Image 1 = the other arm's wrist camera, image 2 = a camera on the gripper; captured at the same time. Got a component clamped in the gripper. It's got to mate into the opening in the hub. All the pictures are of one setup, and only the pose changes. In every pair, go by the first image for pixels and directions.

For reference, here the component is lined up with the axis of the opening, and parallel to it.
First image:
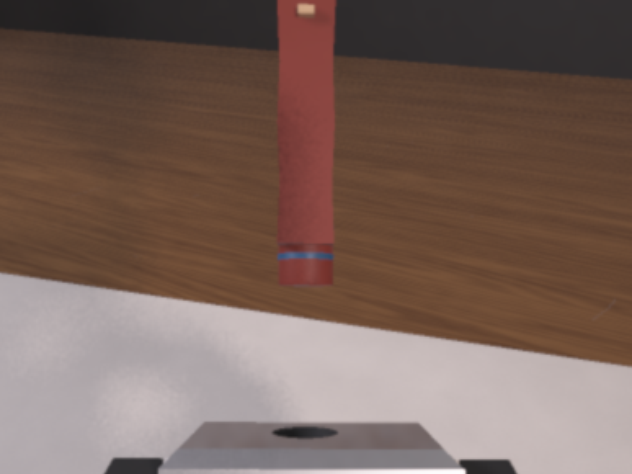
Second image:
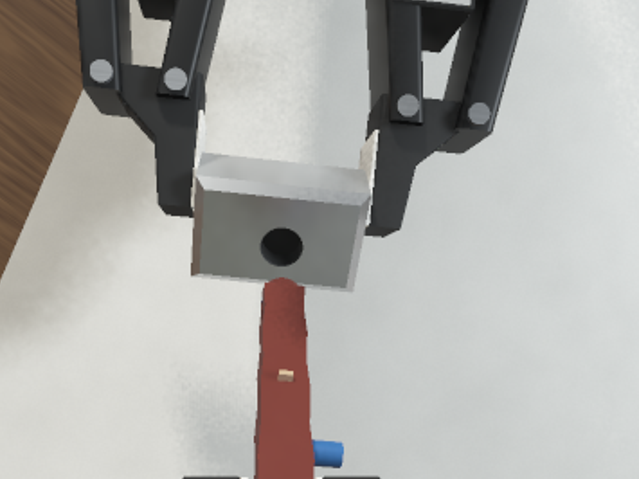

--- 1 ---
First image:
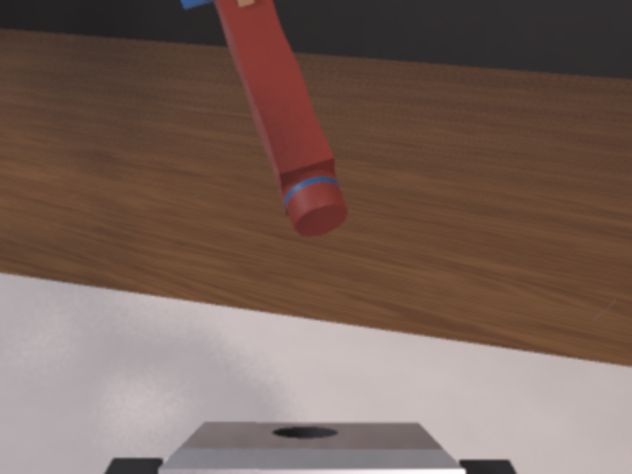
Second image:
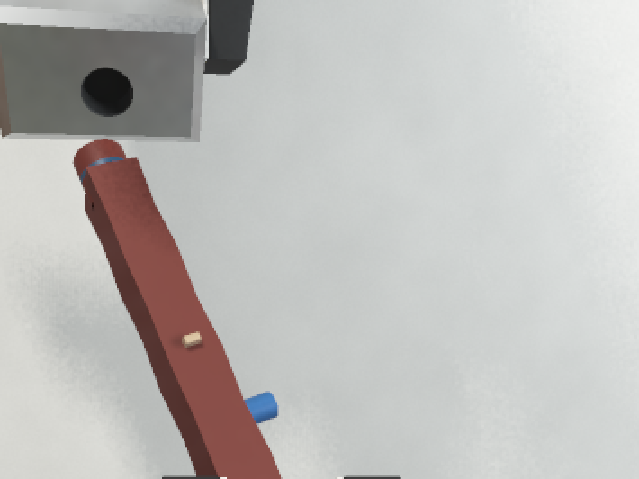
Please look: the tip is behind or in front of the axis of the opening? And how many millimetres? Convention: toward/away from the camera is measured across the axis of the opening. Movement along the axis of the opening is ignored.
in front, 3.3 mm
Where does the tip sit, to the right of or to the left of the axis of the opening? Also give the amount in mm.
right, 2.1 mm
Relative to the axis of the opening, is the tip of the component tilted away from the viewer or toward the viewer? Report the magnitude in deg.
toward, 24 degrees
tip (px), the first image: [321, 221]
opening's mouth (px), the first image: [305, 432]

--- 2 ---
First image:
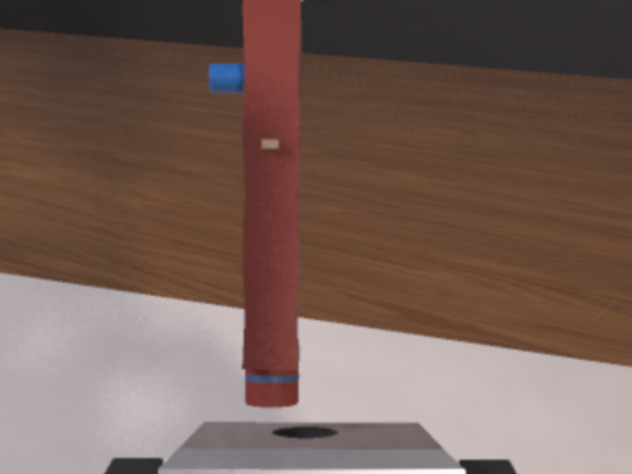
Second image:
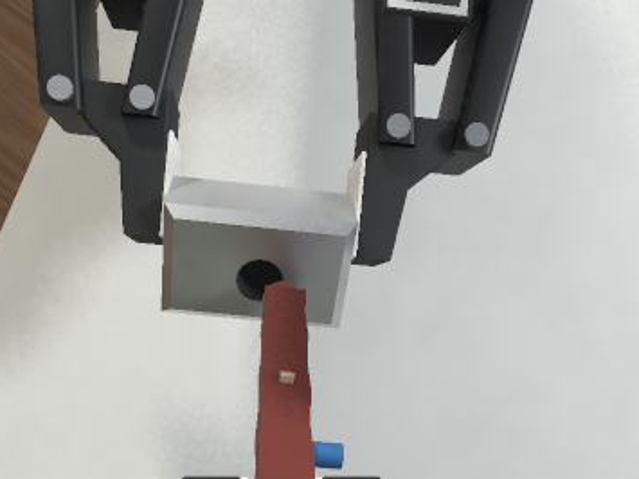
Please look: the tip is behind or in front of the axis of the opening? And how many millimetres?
behind, 1.3 mm
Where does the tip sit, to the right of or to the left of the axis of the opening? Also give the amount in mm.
left, 4.6 mm
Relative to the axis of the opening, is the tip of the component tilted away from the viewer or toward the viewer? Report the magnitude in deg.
0 degrees
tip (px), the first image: [271, 403]
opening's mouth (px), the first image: [305, 432]

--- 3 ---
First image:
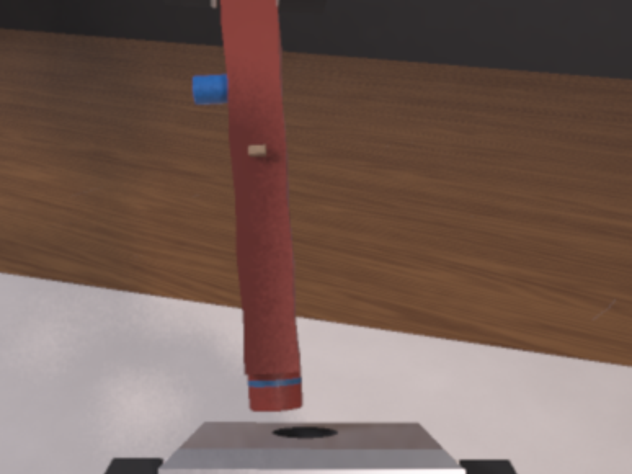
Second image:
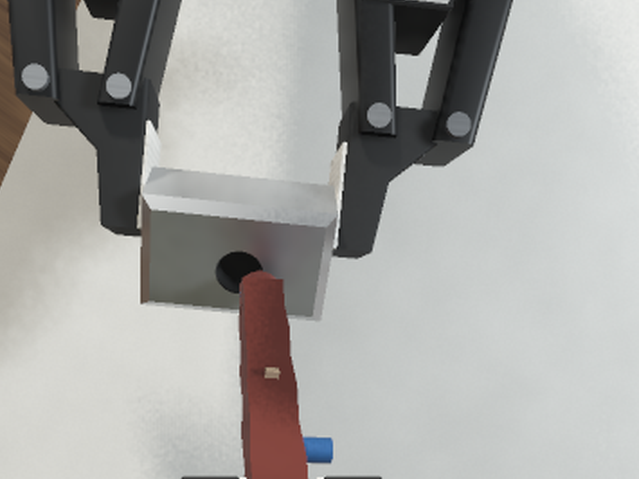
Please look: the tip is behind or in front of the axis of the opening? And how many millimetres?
behind, 1.2 mm
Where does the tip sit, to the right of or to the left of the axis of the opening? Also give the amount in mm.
left, 4.0 mm
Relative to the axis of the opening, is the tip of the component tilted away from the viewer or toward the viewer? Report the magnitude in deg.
toward, 1 degree
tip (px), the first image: [276, 408]
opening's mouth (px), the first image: [305, 432]

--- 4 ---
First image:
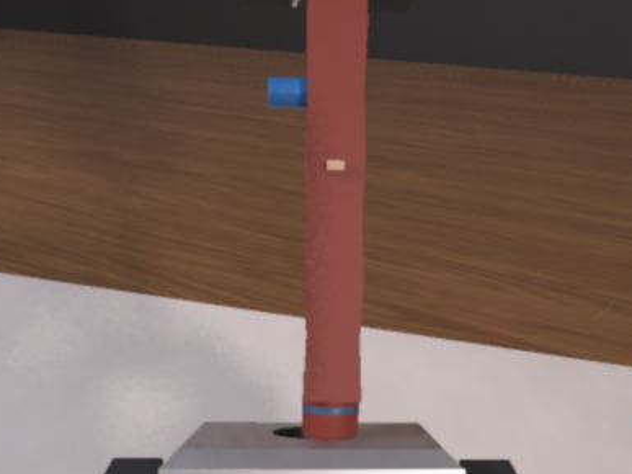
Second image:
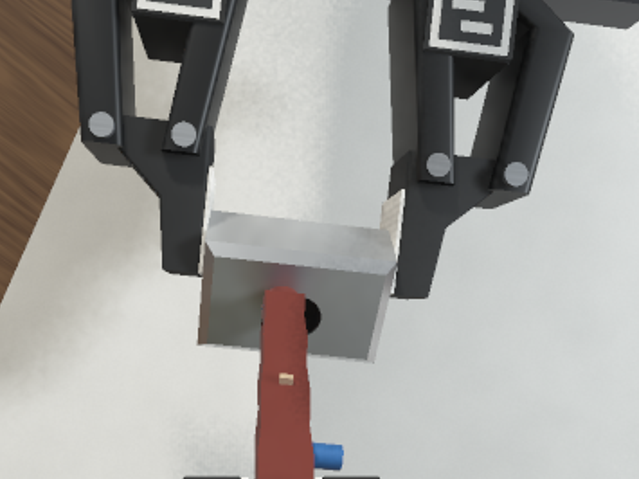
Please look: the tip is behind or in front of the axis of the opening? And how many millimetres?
in front, 3.0 mm
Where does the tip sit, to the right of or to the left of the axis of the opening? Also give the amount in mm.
right, 3.4 mm
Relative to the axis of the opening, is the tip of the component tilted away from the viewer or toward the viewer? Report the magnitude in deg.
away, 2 degrees
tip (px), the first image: [330, 434]
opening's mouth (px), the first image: [305, 432]

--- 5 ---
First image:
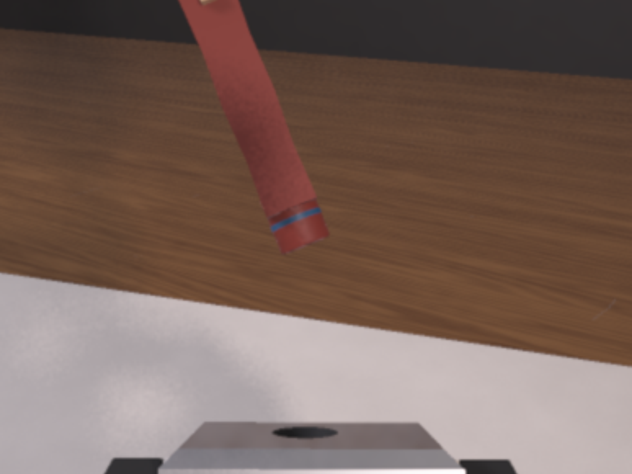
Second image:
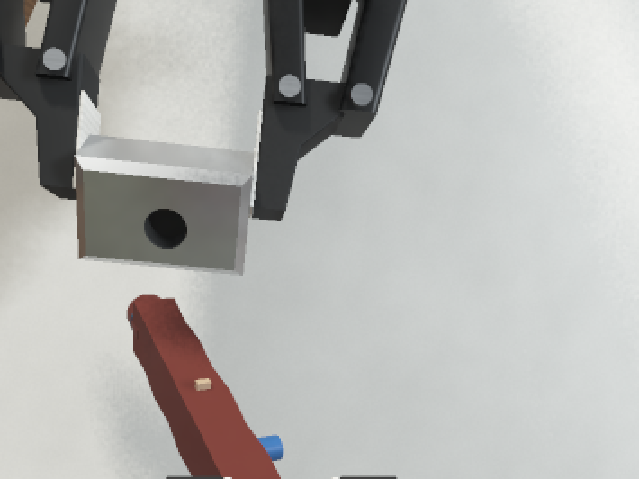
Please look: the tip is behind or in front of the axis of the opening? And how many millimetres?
behind, 4.9 mm
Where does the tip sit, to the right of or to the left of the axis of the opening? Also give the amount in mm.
right, 0.1 mm
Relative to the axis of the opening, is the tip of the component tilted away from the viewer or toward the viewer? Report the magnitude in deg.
away, 3 degrees
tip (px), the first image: [306, 245]
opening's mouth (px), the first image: [305, 432]
